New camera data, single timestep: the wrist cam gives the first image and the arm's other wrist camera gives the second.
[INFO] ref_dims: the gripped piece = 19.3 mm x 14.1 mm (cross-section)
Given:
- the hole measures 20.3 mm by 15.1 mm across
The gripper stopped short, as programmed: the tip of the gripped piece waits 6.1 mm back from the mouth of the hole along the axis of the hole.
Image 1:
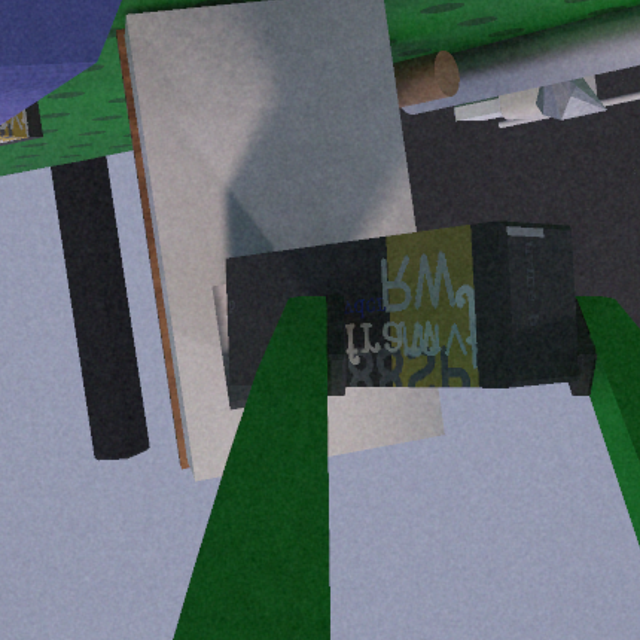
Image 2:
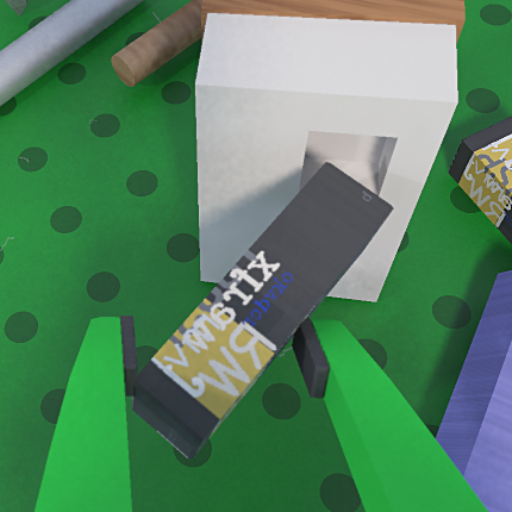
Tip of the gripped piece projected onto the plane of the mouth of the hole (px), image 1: (255, 318)
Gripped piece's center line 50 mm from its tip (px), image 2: (177, 406)
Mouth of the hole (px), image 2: (344, 166)
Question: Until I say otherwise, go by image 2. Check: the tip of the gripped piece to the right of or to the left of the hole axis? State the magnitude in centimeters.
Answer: Right, 0.09 cm
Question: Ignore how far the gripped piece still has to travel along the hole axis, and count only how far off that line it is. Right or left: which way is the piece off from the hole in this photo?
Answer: It's off to the right.
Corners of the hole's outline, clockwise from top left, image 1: (211, 286), (303, 272), (320, 394), (230, 410)
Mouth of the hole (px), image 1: (266, 340)
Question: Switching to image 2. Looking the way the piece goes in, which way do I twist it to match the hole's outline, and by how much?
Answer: Counterclockwise, 8°
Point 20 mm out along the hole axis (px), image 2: (339, 260)
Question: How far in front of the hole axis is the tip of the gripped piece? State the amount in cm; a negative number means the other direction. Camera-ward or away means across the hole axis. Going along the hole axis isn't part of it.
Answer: -0.40
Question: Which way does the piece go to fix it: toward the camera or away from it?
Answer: Toward the camera, 4.0 mm.
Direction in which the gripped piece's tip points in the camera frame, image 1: [-0.66, 0.08, 0.74]
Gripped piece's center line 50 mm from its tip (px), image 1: (517, 304)
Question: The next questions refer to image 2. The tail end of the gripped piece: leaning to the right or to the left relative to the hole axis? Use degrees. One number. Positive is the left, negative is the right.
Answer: +31
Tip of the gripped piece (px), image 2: (347, 206)
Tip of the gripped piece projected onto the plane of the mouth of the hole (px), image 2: (348, 179)
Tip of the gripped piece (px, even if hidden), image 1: (261, 320)
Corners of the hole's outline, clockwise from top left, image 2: (308, 130), (398, 137), (377, 200), (298, 192)
